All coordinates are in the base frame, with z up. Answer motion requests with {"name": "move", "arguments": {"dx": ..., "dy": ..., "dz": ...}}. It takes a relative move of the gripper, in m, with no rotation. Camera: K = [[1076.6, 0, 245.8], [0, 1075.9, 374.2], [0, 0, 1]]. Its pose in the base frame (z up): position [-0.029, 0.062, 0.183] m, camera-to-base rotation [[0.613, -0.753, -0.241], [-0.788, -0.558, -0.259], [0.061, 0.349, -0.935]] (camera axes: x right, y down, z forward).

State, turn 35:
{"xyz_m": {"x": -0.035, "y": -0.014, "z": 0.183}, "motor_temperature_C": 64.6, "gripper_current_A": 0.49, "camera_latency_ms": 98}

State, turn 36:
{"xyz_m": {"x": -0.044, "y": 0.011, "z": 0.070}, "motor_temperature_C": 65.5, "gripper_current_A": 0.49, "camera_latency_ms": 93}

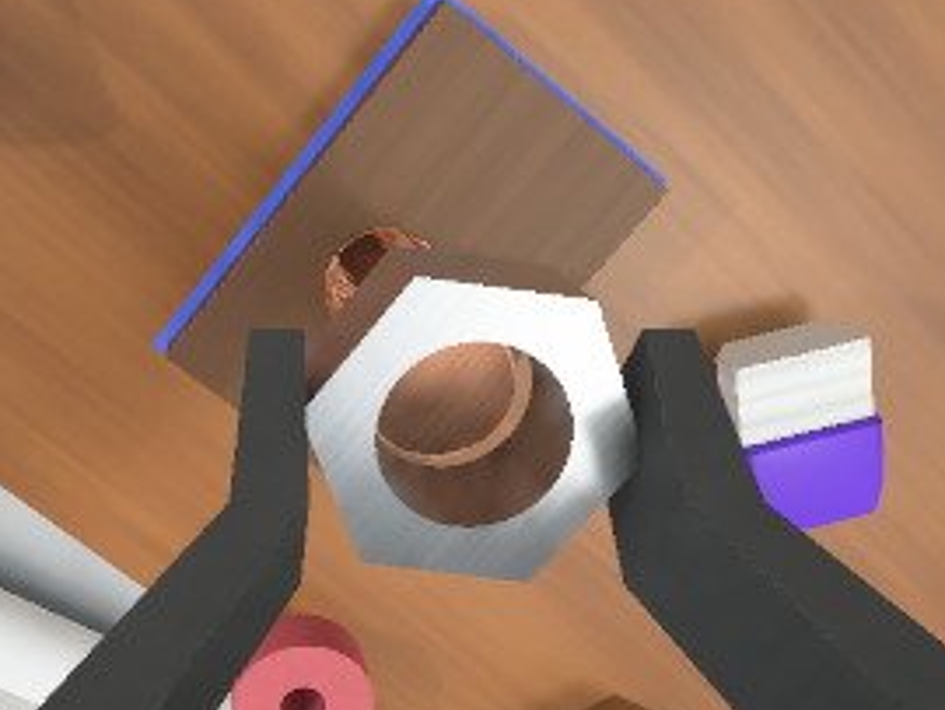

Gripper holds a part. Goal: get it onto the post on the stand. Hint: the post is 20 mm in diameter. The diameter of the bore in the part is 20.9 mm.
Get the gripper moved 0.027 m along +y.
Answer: {"name": "move", "arguments": {"dx": 0.000, "dy": 0.027, "dz": 0.000}}
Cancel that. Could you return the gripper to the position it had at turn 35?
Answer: {"name": "move", "arguments": {"dx": 0.009, "dy": -0.025, "dz": 0.113}}
